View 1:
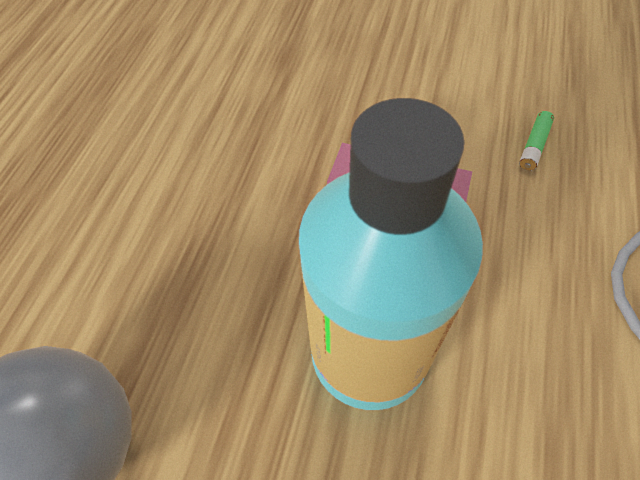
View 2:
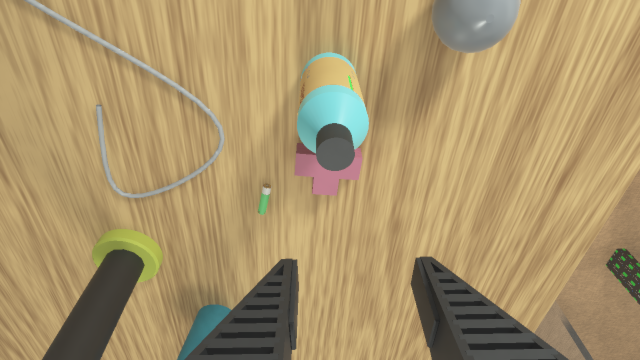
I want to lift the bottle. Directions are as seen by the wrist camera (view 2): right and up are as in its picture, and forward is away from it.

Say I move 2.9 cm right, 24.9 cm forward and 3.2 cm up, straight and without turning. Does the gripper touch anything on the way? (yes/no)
no

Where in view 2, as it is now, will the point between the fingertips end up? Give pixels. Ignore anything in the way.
(360, 186)

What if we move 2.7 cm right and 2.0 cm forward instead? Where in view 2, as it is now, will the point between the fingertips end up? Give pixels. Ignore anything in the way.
(406, 261)

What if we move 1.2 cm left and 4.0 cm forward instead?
(325, 252)

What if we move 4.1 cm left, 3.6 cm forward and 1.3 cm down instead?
(271, 279)

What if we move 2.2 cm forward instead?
(351, 260)

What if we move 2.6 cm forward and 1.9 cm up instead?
(350, 220)

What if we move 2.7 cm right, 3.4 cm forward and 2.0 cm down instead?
(401, 294)

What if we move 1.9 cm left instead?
(309, 271)

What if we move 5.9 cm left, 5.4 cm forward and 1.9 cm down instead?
(243, 282)
